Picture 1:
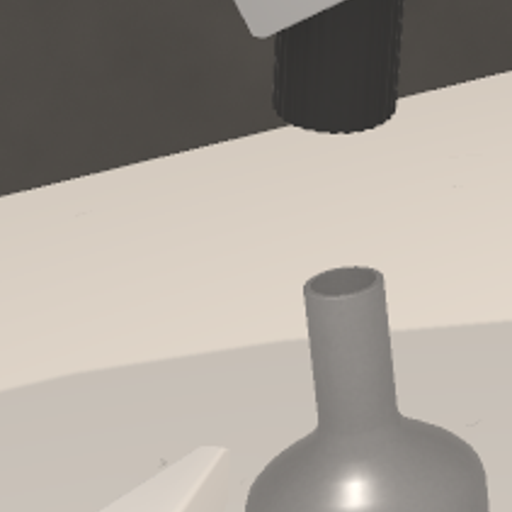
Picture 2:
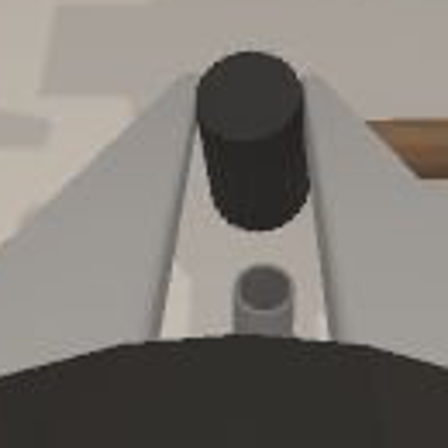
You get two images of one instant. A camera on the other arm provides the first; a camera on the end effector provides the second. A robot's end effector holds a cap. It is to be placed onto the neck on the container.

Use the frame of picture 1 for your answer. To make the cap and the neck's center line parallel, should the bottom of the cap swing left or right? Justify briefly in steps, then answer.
Bottom at [334, 104]
10 mm back along its center line: [338, 36]
If it were straight, that would be at [326, 32]
The difference has a component of 11.1 px right
At about 7.64 px/mm, that's 11.1 / 7.64 = 1.5 mm
Its top leans asin(1.5 / 10) = 9° that way, so its bottom points left
Answer: right
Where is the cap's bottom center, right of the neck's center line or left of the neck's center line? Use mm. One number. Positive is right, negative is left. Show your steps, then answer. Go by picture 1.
Bottom at [334, 104], neck at [343, 281]
Gap along the axis ≈ 26.0 mm
Pushed straight on, it lands at [354, 286]
Its miss has a component of 10.5 px right
Scale that way ≈ 7.38 px/mm
Offset = 10.5 / 7.38 = 1.4 mm
Answer: 1.4
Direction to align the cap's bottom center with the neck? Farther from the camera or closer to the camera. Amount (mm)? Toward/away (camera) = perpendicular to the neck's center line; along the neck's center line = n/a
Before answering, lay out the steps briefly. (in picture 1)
Picture 1: bottom at [334, 104], neck at [343, 281]
Picture 2: bottom at [260, 185], neck at [264, 288]
Let g be the gap along the axis, d the offset away from picture 1's camera, and s the offset to the right in picture 1
s ≈ 1.4 mm
In picture 1 it looks 23.3 mm out along the axis: 0.93 g + 0.37 d = 23.3
In picture 2 it looks -1.4 mm across the axis (right is positive): 0.86 d + 0.52 s = -1.4
Solving: g = 26.0 mm, d = -2.5 mm
Answer: 2.5 mm farther
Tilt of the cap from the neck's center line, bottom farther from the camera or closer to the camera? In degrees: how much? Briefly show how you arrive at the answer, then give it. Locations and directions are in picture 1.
If it were straight, the cap would be seen about 74° from end-on
It's seen about 62° from end-on
Its top leans 74 - 62 = 12° closer to the camera, so its bottom points farther from the camera
Answer: 12° farther
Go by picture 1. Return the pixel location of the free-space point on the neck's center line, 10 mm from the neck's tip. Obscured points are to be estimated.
[335, 212]
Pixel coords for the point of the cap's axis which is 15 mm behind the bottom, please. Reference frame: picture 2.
[253, 130]
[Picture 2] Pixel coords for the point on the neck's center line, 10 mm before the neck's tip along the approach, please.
[266, 245]
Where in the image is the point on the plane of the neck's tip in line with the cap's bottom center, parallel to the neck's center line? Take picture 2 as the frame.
[255, 299]
